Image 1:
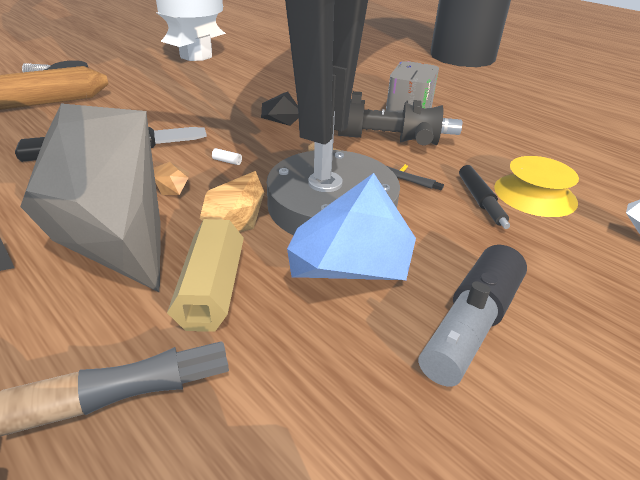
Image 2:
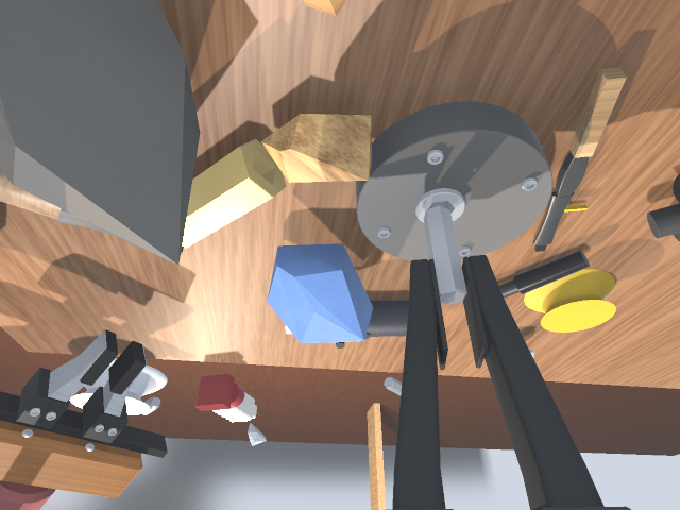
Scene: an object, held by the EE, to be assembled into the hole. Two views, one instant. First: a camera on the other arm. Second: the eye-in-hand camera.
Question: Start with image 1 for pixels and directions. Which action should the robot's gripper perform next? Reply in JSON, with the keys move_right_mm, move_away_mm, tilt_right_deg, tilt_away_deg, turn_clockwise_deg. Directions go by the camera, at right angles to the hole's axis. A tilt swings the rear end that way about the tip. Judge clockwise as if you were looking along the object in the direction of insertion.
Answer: {"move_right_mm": 1.6, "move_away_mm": 1.2, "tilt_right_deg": 0, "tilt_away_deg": 0, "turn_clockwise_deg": 18}
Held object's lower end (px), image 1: (322, 176)
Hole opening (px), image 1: (325, 179)
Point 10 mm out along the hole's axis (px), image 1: (326, 162)
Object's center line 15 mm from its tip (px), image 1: (323, 150)
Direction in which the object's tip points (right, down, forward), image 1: [-0.03, 0.79, 0.62]
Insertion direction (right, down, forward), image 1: [-0.03, 0.79, 0.62]
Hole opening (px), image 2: (440, 210)
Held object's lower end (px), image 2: (436, 213)
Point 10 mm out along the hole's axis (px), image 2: (444, 231)
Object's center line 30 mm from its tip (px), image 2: (449, 283)
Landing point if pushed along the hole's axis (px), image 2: (435, 209)
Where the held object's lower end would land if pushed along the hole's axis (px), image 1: (322, 180)
